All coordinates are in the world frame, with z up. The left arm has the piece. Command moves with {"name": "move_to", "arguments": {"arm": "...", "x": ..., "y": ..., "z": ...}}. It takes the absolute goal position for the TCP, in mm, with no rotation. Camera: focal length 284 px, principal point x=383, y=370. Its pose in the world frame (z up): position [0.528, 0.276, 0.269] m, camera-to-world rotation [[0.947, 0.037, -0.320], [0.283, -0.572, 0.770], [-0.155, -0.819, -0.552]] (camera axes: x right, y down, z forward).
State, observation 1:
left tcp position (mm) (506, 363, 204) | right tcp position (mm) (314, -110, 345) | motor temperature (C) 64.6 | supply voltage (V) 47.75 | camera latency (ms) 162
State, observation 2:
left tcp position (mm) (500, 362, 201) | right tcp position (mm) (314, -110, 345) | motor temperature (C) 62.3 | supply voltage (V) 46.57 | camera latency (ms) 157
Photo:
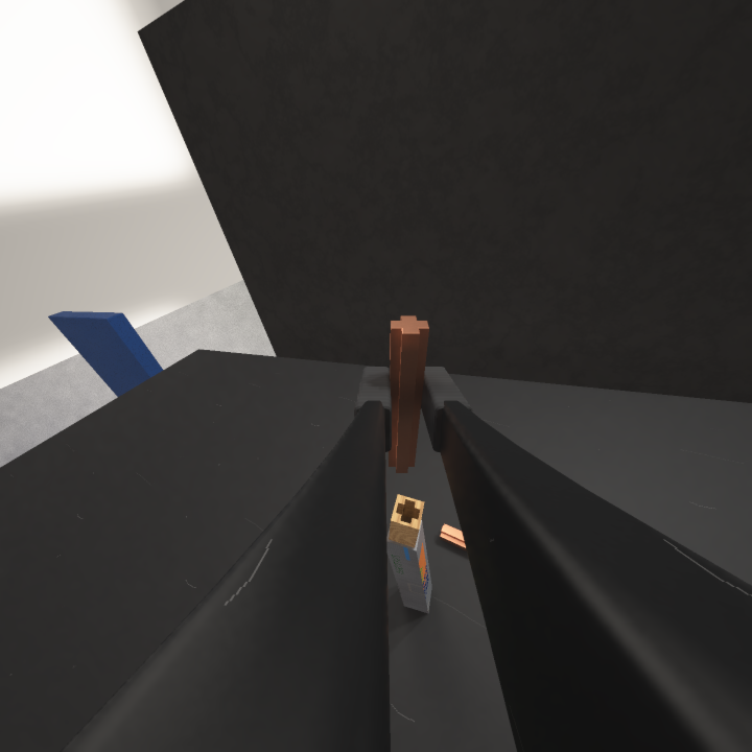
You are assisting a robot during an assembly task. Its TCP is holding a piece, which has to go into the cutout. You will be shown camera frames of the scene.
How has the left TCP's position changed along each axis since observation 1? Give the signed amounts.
(-6, -1, -3)

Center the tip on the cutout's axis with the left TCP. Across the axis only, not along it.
{"name": "move_to", "arguments": {"arm": "left", "x": 507, "y": 361, "z": 200}}

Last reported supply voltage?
46.57 V
